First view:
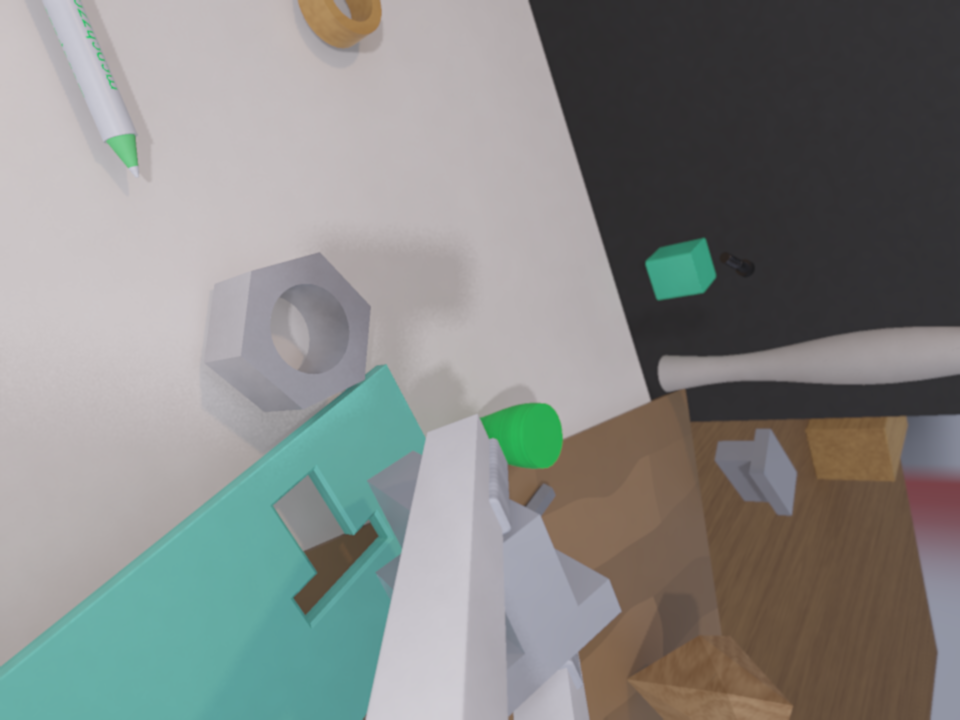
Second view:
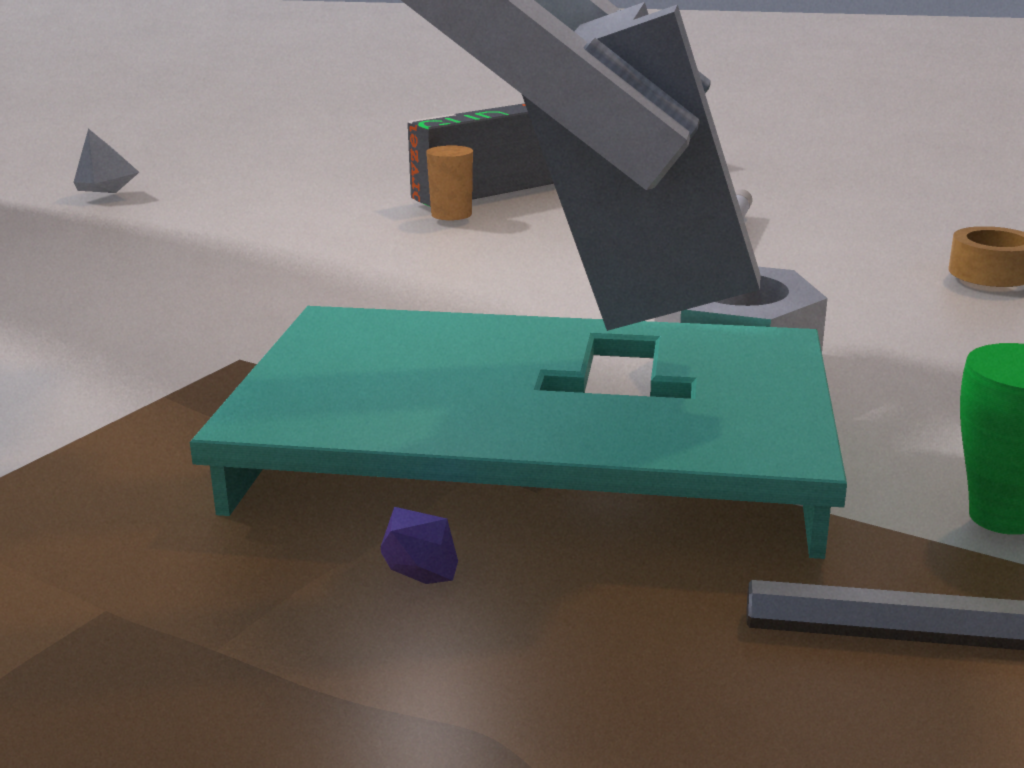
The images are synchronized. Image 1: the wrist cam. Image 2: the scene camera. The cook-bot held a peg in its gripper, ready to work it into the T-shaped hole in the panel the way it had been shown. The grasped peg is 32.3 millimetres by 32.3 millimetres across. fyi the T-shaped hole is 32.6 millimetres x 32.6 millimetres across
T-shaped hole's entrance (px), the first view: [325, 534]
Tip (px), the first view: [414, 514]
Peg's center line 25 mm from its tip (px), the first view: [460, 546]
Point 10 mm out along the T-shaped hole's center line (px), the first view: [348, 537]
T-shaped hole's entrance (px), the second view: [619, 362]
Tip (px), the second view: [687, 282]
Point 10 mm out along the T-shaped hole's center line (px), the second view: [620, 321]
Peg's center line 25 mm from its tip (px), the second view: [651, 174]
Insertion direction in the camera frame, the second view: [0.01, 0.91, 0.41]
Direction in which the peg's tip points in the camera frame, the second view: [0.35, 0.87, 0.34]
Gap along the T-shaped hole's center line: 21 mm
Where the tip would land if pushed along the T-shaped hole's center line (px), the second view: [682, 372]
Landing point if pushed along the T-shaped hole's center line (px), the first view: [366, 509]

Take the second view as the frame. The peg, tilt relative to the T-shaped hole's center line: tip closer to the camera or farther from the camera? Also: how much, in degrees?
0°

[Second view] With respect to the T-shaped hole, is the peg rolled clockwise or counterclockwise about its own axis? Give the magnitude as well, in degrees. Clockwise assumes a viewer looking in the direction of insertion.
3° clockwise

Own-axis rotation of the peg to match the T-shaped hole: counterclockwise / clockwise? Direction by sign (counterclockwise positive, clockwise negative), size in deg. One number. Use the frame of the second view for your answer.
3

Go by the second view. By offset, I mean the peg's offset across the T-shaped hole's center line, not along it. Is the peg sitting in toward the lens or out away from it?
in

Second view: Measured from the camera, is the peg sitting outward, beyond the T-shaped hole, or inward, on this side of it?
Inward

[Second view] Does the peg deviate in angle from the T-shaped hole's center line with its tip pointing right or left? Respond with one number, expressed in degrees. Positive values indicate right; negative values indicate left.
20

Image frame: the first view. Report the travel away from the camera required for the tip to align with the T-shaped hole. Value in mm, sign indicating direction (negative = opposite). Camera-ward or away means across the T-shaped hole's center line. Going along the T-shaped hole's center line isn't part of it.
-12

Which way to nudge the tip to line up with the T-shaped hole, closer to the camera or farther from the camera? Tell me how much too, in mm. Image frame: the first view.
12 mm closer

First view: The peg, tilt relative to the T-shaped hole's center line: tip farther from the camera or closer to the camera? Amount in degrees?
13° farther

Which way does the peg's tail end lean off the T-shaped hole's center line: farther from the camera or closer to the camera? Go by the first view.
Closer
